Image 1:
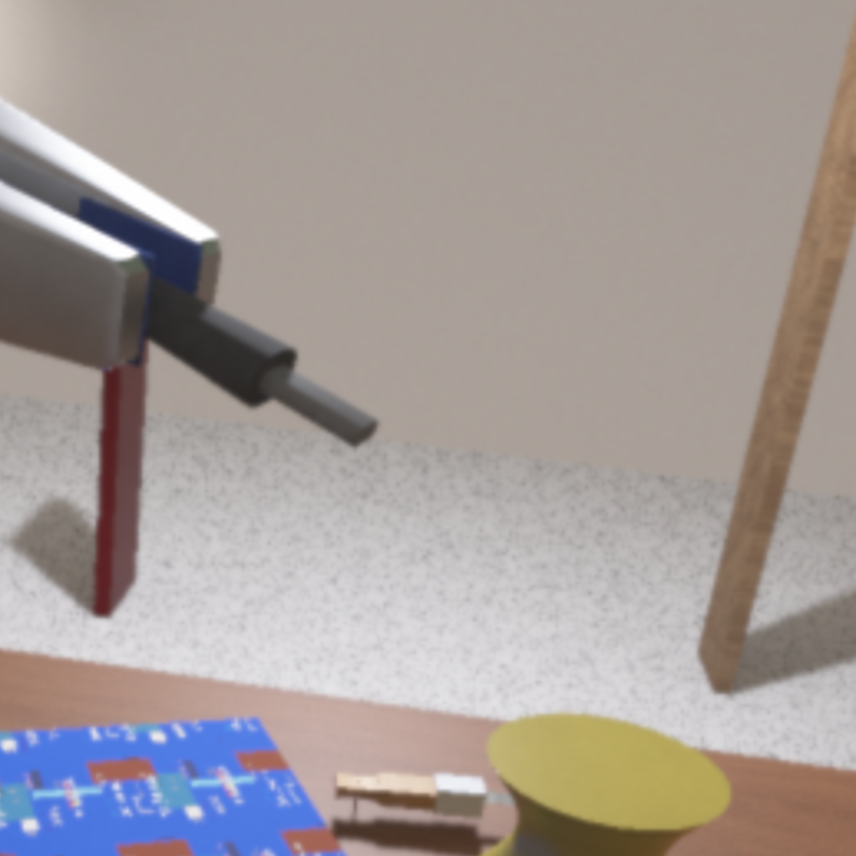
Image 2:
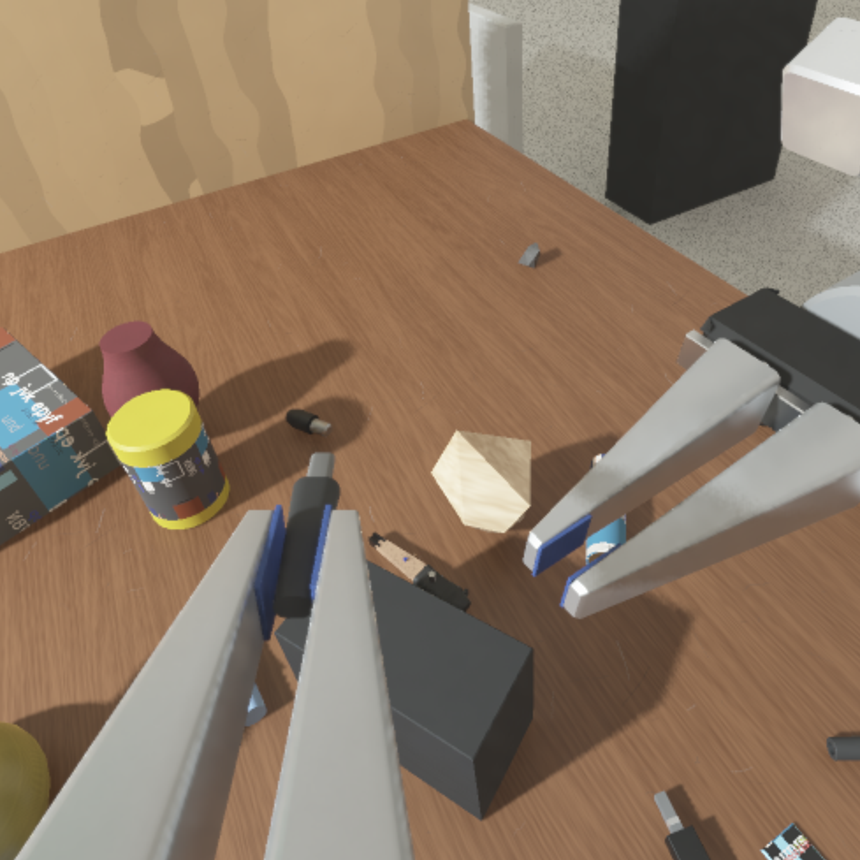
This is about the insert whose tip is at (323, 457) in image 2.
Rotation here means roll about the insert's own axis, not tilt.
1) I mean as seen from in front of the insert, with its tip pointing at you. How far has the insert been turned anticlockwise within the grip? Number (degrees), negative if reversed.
+1
